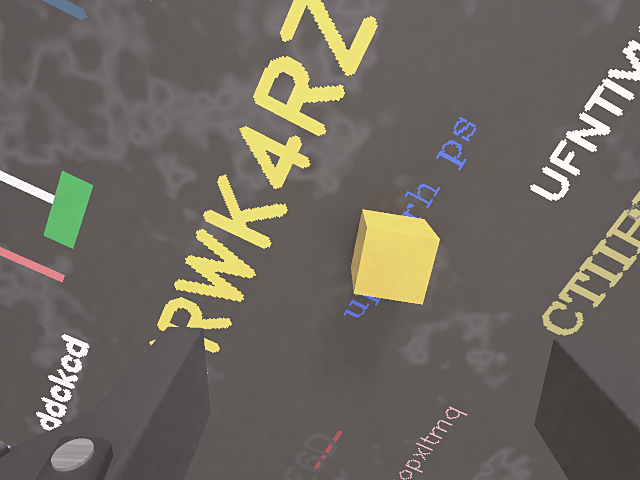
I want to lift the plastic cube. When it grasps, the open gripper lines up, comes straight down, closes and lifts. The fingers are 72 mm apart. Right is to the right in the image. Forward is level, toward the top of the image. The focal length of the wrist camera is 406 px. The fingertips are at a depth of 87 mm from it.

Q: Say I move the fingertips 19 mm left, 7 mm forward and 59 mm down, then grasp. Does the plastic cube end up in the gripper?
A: No.
